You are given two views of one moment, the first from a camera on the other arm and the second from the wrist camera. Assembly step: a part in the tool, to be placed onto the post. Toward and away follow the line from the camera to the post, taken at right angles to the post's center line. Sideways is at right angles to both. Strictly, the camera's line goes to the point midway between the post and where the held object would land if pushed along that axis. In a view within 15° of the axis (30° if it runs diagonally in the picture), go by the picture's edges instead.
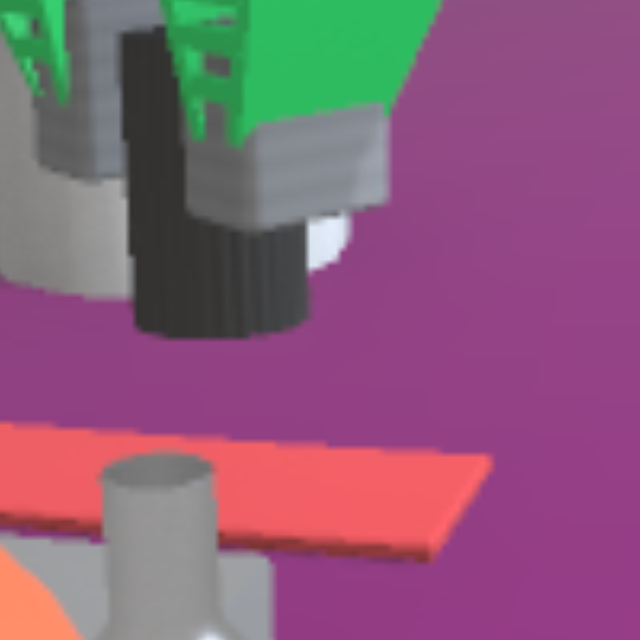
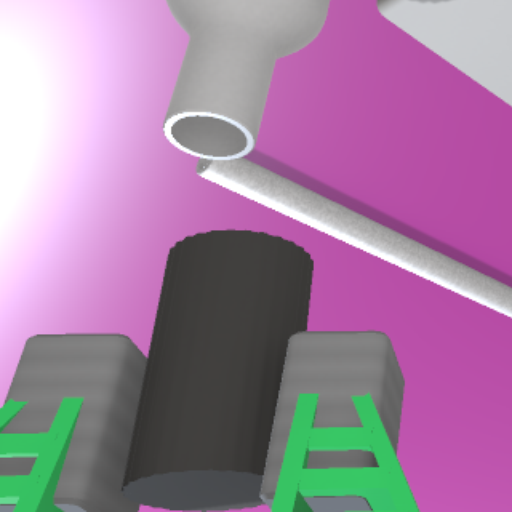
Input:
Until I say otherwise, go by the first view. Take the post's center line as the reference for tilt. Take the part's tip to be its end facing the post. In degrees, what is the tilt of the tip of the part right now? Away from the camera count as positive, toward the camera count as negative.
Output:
-3.7°

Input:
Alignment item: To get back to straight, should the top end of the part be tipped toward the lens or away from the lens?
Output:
The top end should be tipped 3.7° toward the lens.

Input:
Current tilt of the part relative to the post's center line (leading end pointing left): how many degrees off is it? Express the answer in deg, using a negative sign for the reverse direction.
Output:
-0.1

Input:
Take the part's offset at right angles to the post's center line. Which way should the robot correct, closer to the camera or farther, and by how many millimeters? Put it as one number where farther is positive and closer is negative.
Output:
-8.3 mm

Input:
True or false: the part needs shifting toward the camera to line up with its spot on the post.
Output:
True

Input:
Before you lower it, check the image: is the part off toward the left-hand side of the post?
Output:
No
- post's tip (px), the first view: (157, 470)
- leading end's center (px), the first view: (221, 320)
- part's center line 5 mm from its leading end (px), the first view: (219, 268)
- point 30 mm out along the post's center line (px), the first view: (139, 151)
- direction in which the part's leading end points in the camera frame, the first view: [0.06, 1.00, 0.04]
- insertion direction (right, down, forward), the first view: [0.05, 0.99, 0.11]
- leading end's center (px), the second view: (242, 261)
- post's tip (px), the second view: (209, 136)
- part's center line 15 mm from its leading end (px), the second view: (224, 379)
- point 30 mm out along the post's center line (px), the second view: (144, 372)
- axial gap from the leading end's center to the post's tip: 11.6 mm
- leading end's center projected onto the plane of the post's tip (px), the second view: (260, 181)
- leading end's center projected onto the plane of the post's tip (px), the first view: (227, 437)

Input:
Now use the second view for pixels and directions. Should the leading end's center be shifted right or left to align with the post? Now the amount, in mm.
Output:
7.0 mm left

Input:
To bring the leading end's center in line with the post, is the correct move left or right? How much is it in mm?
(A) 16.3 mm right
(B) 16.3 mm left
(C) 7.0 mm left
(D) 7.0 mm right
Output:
C

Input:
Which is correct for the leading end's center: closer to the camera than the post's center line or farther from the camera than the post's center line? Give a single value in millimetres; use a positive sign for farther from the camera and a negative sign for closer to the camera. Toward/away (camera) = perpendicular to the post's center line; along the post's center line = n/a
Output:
8.0

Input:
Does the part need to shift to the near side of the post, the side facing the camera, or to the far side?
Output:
near
